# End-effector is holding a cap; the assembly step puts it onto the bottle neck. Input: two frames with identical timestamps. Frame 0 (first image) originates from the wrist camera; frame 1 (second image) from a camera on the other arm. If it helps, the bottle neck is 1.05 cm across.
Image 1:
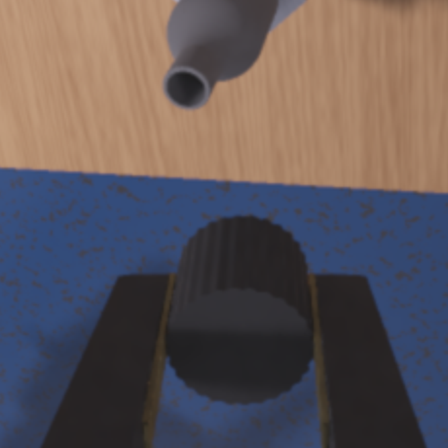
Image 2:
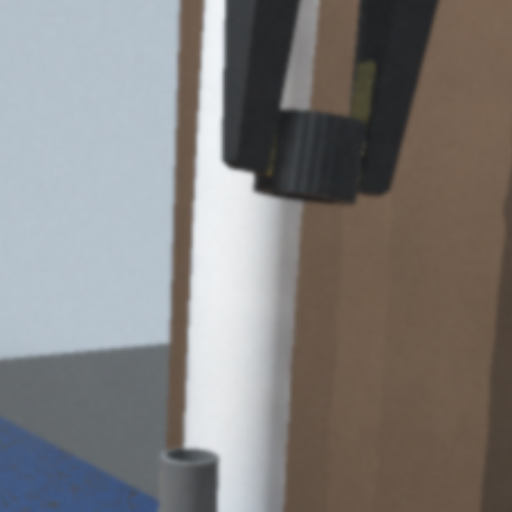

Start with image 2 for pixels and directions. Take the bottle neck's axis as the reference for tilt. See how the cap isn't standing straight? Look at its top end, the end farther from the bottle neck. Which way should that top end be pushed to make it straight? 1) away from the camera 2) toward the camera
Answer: 2

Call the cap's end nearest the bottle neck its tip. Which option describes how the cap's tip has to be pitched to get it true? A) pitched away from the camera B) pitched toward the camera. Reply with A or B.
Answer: A

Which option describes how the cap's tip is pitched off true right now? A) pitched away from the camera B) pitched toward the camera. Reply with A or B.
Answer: B

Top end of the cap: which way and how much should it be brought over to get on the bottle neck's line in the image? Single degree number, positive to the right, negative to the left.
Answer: -5.3°

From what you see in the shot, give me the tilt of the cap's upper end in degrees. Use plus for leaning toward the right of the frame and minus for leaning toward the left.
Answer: 5.3°

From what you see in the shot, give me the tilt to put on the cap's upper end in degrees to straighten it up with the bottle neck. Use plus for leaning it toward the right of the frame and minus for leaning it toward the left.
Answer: -5.3°

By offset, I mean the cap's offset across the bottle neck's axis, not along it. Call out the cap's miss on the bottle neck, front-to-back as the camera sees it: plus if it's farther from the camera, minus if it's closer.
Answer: +11 mm

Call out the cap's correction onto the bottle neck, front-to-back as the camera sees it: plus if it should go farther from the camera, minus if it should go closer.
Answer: -11 mm

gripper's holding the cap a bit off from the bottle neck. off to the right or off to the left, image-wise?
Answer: to the right
